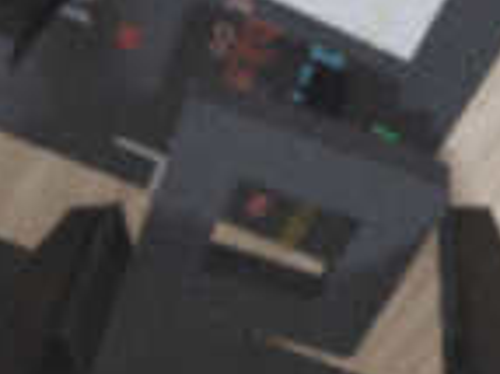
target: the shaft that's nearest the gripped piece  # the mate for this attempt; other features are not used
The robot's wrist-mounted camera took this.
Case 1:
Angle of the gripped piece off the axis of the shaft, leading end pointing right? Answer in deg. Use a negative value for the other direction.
-4.5
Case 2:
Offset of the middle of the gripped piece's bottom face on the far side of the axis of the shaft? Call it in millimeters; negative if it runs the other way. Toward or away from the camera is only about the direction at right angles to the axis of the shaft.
2.0
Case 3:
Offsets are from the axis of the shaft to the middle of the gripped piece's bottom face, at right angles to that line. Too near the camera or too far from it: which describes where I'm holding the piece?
Too far from it.
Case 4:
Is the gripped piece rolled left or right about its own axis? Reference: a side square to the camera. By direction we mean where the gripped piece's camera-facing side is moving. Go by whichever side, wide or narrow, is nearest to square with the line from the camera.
Right
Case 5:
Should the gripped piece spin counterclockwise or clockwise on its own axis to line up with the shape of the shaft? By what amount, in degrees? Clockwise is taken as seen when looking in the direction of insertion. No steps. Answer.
1.4° clockwise
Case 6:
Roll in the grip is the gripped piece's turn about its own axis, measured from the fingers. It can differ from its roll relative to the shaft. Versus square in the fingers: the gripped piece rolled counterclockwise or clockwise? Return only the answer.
Clockwise
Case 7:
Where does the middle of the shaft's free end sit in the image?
(298, 182)
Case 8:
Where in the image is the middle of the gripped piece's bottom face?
(284, 214)
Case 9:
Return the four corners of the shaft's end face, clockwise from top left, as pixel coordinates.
(285, 158), (326, 175), (310, 206), (270, 189)
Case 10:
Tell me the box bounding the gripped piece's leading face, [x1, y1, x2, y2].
[128, 68, 454, 331]
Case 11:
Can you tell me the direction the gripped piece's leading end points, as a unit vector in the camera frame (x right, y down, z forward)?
[0.00, -0.61, 0.79]
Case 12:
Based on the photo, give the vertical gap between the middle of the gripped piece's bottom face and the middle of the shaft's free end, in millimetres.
5.8
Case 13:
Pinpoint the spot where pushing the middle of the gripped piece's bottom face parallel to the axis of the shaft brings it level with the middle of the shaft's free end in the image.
(291, 191)
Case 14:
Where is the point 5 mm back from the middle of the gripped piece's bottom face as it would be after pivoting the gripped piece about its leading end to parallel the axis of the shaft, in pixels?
(278, 235)
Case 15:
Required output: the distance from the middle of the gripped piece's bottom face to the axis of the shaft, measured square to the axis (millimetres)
2.1
